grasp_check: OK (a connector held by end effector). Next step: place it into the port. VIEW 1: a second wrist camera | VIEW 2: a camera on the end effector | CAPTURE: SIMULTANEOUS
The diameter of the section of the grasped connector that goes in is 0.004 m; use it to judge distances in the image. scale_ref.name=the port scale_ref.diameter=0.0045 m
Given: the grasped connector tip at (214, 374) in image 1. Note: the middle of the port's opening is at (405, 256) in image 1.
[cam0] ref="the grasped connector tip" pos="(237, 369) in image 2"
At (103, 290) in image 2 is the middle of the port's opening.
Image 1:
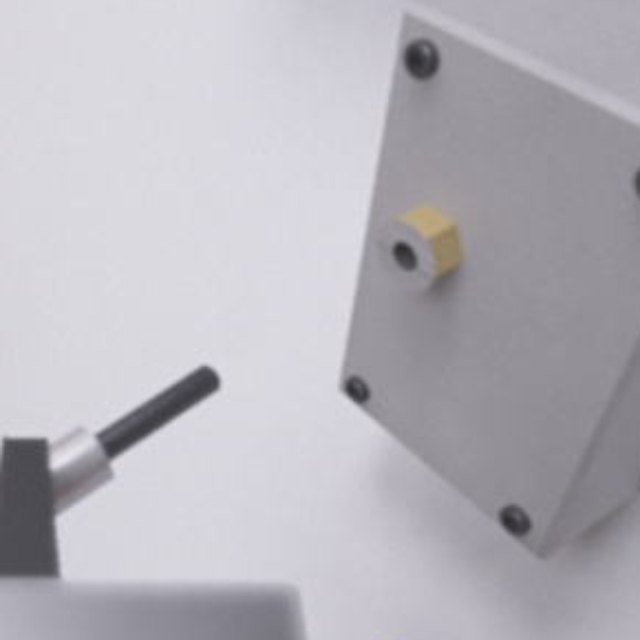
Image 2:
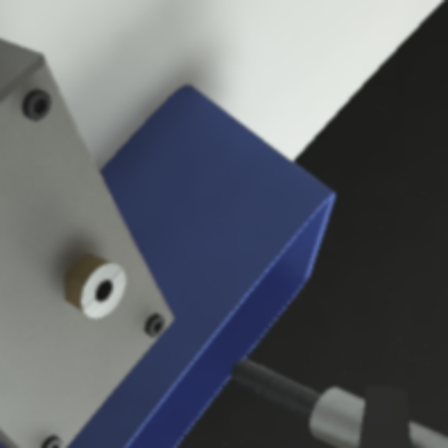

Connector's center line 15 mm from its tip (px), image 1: (116, 438)
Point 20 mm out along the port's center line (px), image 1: (292, 318)
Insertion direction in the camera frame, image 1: [0.83, -0.44, 0.34]
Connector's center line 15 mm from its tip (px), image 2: (311, 405)
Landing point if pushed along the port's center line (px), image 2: (98, 287)
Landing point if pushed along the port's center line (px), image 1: (406, 267)
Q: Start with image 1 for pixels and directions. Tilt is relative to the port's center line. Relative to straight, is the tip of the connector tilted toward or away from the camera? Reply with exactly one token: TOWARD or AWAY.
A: TOWARD
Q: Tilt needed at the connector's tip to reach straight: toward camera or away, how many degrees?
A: Away, 6°
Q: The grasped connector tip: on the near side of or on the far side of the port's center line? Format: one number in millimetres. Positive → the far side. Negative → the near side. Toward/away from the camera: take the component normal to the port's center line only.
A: 1
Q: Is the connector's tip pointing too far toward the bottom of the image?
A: No
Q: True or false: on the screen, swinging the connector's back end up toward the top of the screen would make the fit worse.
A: False
